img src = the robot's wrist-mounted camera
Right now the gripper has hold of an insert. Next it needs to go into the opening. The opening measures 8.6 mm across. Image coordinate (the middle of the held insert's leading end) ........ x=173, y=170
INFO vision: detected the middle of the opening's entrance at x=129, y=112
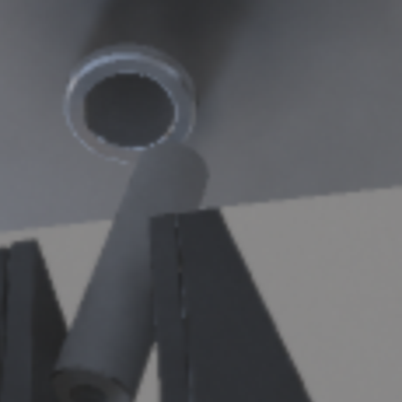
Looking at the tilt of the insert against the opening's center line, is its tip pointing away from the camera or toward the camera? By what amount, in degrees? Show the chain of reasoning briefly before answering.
If it were straight, the insert would be seen about 38° from end-on
It's seen about 41° from end-on
Its rear end leans 41 - 38 = 3° away from the camera, so its tip points toward the camera
Answer: Toward, 3°
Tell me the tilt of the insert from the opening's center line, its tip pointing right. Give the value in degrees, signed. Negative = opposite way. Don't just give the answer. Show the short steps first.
Tip at x=173, y=170
20 mm back along its center line: x=119, y=316
If it were straight, that would be at x=159, y=317
The difference has a component of 40.1 px left
At about 11.95 px/mm, that's 40.1 / 11.95 = 3.4 mm
Its rear end leans asin(3.4 / 20) = 10° that way, so its tip points right
Answer: 10
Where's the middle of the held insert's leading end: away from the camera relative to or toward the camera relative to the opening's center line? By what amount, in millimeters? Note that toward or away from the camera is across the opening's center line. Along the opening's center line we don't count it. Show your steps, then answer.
Tip at x=173, y=170, opening at x=129, y=112
Gap along the axis ≈ 2.2 mm
Pushed straight in, it lands at x=174, y=156
Its miss has a component of 38.5 px away from the camera
Scale that way ≈ 8.5 px/mm
Offset = 38.5 / 8.5 = 4.5 mm
Answer: Away, 4.5 mm
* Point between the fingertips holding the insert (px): x=111, y=288
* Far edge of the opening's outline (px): x=125, y=148
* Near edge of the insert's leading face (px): x=176, y=141
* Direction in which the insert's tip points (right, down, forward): [0.26, -0.67, 0.70]
